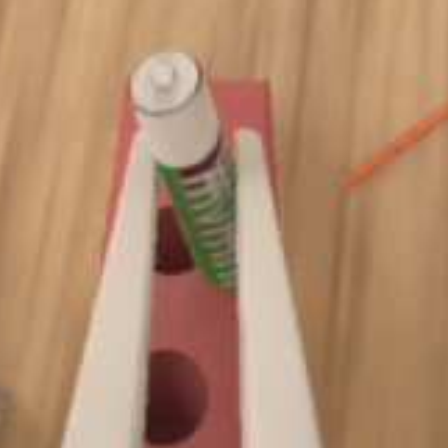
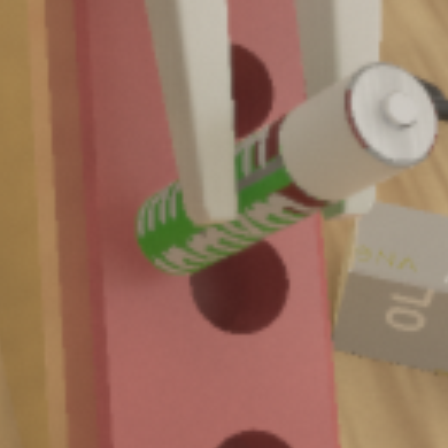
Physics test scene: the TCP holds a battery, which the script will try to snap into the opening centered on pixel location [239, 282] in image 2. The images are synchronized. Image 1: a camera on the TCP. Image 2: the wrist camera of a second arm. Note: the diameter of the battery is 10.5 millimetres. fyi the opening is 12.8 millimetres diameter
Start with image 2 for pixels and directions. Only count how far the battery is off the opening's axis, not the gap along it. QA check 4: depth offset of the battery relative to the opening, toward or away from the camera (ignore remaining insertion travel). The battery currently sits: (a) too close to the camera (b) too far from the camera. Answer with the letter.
a
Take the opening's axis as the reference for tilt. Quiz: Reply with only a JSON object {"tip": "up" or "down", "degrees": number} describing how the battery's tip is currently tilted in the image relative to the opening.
{"tip": "down", "degrees": 5.2}
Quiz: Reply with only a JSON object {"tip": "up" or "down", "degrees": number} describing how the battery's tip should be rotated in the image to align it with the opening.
{"tip": "up", "degrees": 5.2}
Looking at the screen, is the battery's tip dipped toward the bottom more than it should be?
Yes
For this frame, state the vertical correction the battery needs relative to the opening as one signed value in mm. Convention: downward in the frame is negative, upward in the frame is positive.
-8.0 mm
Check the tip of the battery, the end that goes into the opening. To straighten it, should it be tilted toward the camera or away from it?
Away from it
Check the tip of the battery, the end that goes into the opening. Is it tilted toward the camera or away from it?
Toward the camera
